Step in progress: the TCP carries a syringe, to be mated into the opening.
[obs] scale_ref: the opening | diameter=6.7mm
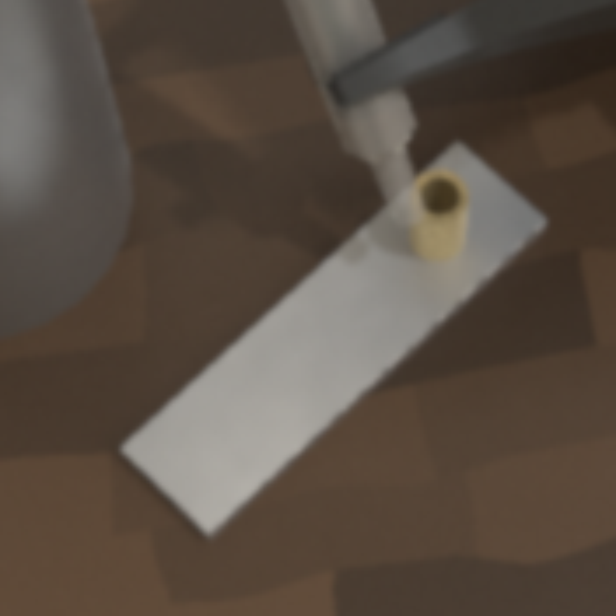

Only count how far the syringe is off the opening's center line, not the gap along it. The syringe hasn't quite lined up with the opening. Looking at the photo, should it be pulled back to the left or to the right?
It should be pulled back to the right.
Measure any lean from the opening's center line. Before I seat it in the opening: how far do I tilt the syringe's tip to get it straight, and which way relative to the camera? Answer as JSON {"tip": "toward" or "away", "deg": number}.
{"tip": "away", "deg": 28}
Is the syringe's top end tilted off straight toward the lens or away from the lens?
Away from the lens, 28 degrees.
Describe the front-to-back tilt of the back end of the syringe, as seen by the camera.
Leaning away from the camera
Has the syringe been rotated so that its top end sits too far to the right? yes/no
no
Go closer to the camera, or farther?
Farther.
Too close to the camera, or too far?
Too close.
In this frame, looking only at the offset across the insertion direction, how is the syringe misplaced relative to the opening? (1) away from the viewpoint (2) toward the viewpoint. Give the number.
2
